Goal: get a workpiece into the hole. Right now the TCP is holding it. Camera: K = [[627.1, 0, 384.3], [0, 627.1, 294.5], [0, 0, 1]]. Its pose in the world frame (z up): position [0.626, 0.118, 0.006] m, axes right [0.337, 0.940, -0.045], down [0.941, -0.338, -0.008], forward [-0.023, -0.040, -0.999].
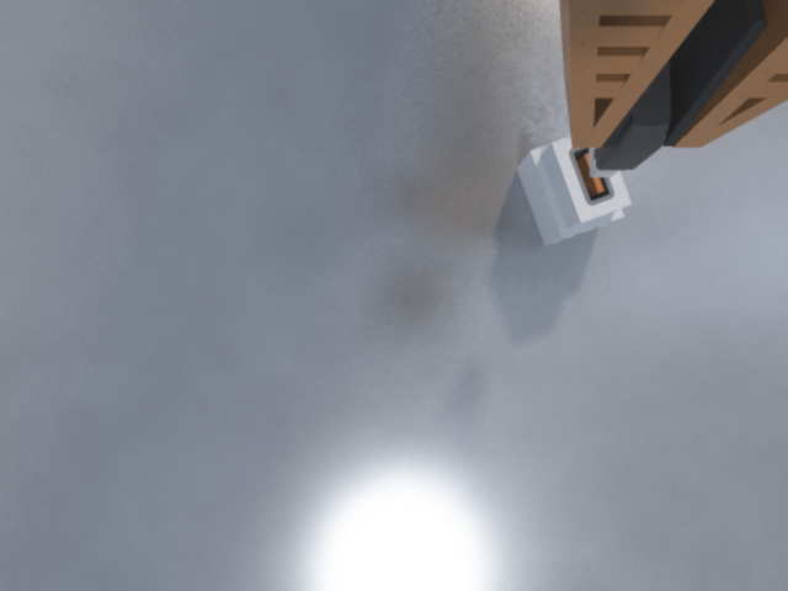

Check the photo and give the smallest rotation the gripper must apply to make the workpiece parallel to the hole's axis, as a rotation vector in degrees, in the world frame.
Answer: [-4, 2, 0]

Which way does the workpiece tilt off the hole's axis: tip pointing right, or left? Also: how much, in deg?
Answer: 5° right

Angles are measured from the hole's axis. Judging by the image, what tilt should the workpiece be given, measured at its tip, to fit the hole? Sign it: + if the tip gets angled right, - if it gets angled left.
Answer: -5°

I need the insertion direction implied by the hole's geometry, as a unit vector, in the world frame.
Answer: [0.00, 0.00, -1.00]

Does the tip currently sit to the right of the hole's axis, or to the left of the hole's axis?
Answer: Left

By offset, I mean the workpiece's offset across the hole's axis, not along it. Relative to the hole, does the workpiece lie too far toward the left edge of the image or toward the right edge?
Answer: It lies too far toward the left edge.

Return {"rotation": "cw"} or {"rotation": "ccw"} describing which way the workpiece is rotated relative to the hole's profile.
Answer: {"rotation": "cw"}
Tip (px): [600, 147]
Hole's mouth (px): [591, 173]
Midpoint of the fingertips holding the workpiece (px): [630, 111]
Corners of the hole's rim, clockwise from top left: [572, 152], [592, 145], [610, 194], [590, 201]
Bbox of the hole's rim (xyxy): [572, 145, 610, 201]
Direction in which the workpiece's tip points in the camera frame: [0.12, 0.02, 0.99]

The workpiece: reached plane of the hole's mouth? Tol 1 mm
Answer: No
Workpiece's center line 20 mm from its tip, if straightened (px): [637, 117]
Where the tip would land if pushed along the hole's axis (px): [570, 171]
